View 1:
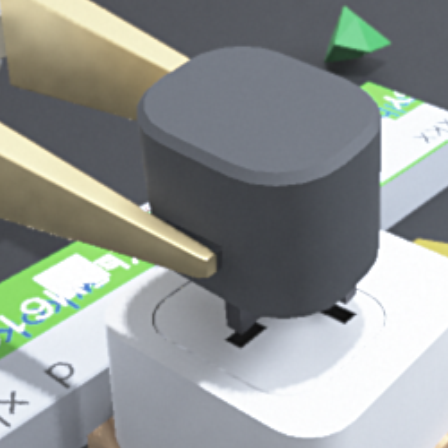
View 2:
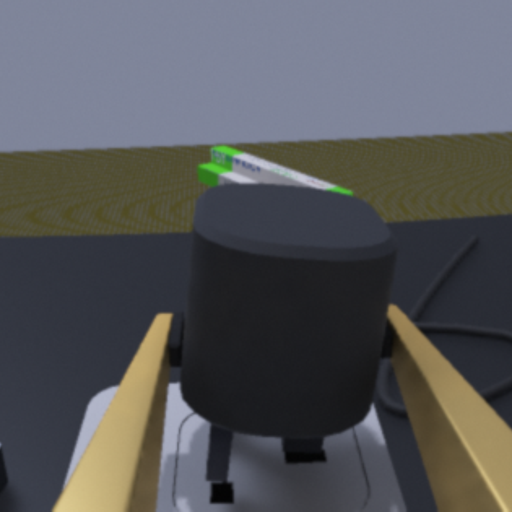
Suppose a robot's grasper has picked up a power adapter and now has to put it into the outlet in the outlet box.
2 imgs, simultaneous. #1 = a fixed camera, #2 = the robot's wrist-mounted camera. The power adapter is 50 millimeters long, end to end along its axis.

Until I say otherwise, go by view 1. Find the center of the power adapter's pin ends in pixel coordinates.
(270, 299)
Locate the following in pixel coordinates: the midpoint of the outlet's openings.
(269, 315)
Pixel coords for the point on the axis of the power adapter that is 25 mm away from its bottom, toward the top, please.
(264, 208)
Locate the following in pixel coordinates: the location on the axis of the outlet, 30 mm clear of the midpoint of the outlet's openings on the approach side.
(268, 194)
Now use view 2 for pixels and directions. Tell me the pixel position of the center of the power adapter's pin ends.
(264, 446)
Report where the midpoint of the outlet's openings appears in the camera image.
(268, 458)
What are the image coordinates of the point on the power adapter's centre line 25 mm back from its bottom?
(278, 337)
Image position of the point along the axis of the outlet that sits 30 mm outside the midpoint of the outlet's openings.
(267, 331)
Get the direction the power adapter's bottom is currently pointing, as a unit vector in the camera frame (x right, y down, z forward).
[-0.09, 0.99, 0.15]
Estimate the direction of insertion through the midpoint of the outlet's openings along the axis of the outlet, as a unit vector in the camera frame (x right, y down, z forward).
[0.03, 0.98, 0.20]
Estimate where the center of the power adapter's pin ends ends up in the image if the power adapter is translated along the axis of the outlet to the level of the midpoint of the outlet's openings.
(264, 460)
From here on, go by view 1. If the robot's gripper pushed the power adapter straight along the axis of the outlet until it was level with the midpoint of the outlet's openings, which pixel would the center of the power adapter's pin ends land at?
(270, 312)
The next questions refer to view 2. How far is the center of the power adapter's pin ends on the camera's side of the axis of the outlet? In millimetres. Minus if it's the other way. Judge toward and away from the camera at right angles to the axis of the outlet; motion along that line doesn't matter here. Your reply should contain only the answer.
0.5
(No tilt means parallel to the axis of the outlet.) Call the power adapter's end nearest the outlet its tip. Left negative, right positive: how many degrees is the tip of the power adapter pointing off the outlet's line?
-7°
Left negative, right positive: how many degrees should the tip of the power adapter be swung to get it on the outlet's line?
7°
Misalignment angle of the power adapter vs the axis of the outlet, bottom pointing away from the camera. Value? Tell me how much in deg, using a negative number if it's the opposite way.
-3
